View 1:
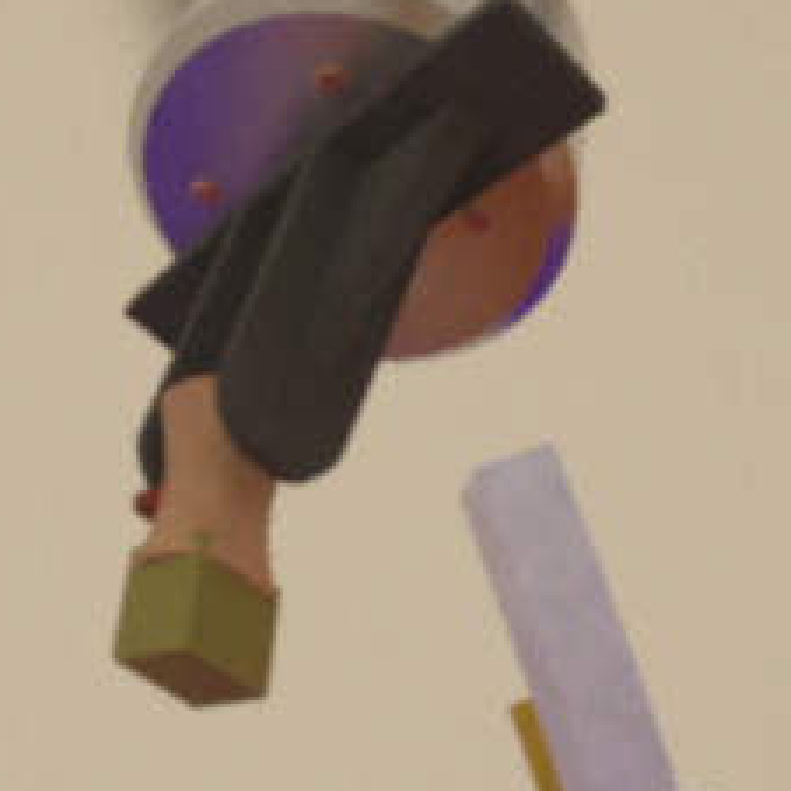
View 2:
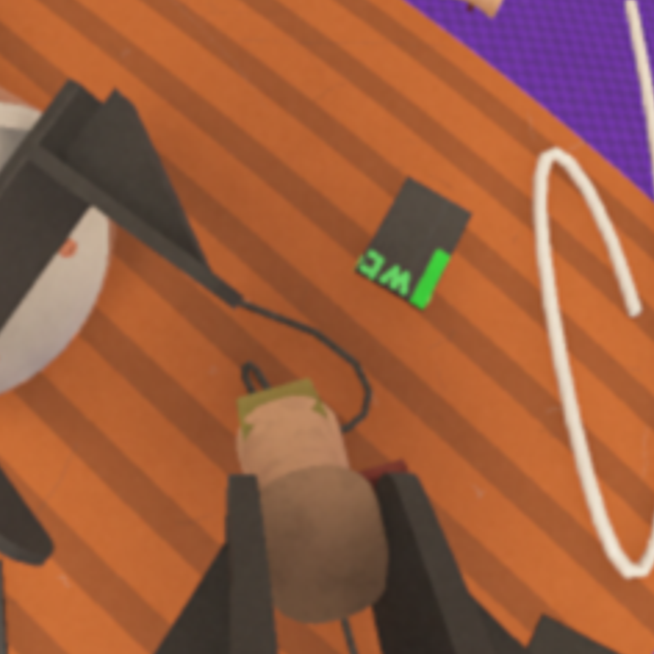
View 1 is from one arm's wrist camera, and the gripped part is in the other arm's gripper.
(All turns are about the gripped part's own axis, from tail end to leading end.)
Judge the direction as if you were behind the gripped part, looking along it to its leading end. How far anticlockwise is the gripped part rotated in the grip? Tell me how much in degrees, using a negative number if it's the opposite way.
17
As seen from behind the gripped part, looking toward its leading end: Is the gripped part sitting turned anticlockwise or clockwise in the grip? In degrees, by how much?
Anticlockwise, 17 deg
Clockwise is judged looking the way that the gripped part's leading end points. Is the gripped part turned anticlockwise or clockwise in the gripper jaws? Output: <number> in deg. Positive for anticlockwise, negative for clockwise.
17
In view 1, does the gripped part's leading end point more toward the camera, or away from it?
Toward
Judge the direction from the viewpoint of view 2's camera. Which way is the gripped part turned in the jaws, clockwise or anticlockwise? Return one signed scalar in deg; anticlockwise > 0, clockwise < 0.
17
